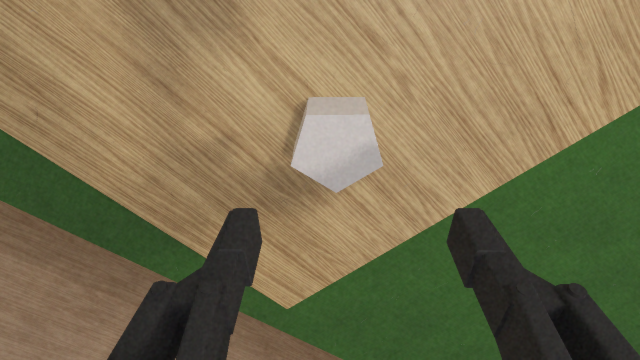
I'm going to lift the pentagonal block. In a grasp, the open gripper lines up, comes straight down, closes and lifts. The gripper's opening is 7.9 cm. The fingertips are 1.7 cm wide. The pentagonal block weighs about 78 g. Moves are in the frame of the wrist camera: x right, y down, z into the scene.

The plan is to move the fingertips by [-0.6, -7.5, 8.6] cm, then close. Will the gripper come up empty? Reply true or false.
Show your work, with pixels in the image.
Open fingertips: [274, 98] and [391, 97]
Their height above the table: 1.1 cm
Way in: clear.
The fingers overlap it by 2.1 cm from their tips.
Width at the pads: 4.2 cm
Once gripped, the pads press on it about 20° from head-on.
Weight: about 78 g
Center of mass: [336, 141], 2.7 cm horizontally from the middle of where it's gripped
The pads can hold that.
Answer: false

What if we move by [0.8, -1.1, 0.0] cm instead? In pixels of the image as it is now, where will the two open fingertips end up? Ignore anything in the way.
[280, 200] and [470, 199]

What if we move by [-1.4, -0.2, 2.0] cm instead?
[237, 216] and [403, 216]

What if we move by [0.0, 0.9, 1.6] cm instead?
[266, 241] and [436, 241]
